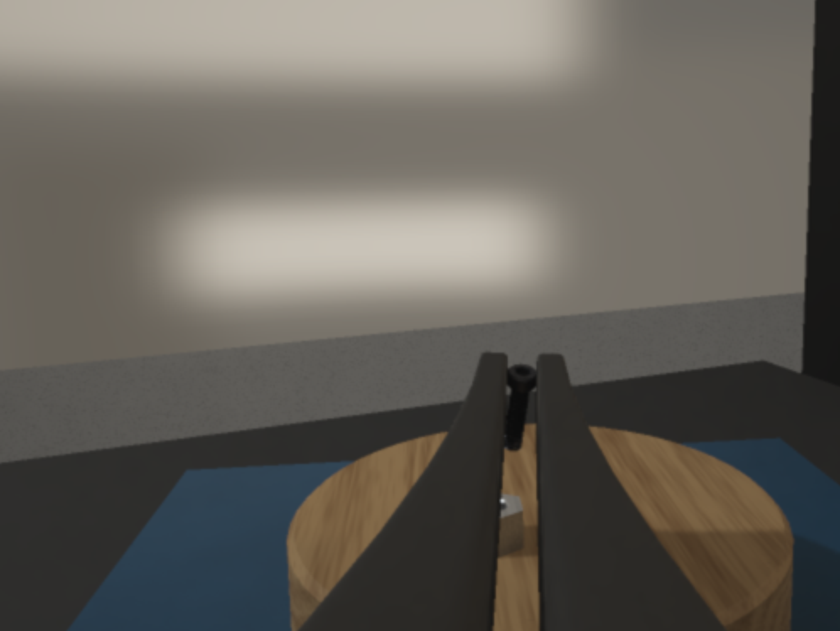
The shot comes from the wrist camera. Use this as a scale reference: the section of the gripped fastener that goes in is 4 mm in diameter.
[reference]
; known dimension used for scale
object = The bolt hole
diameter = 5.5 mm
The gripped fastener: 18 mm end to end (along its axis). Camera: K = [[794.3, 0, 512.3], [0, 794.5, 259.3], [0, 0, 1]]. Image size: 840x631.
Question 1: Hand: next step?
Tilt the gripped fastener's top 7 degrees left and 17 degrees to the far side, pivoting on its tip. Shift the gripped fastener 4 mm left and 1 mm to the near side. Then guide it straight in.
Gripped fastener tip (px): (512, 446)
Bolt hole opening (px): (493, 504)
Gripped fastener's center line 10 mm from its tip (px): (518, 406)
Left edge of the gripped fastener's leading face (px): (503, 445)
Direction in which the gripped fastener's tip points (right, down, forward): [-0.11, 0.90, 0.41]
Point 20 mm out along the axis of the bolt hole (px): (492, 412)
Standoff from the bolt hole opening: 12 mm
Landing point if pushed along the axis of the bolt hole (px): (513, 502)
